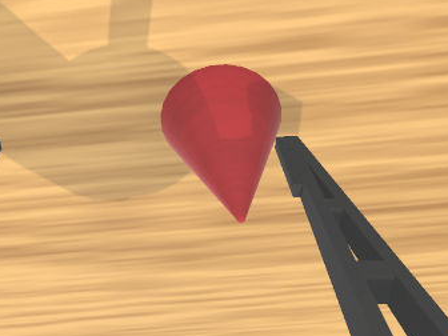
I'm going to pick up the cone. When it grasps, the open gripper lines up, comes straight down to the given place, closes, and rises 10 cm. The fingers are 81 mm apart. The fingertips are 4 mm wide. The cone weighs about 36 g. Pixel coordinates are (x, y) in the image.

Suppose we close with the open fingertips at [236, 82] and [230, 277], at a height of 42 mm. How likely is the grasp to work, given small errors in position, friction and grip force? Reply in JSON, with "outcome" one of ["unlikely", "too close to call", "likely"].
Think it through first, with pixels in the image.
Way in: clear.
The fingers overlap it by 14 mm from their tips.
Width at the pads: 13 mm
Once gripped, the pads press on it about 25° from head-on.
Weight: about 36 g
Center of mass: [225, 139], 1 mm horizontally from the middle of where it's gripped
The pads can hold that.
Answer: {"outcome": "likely"}
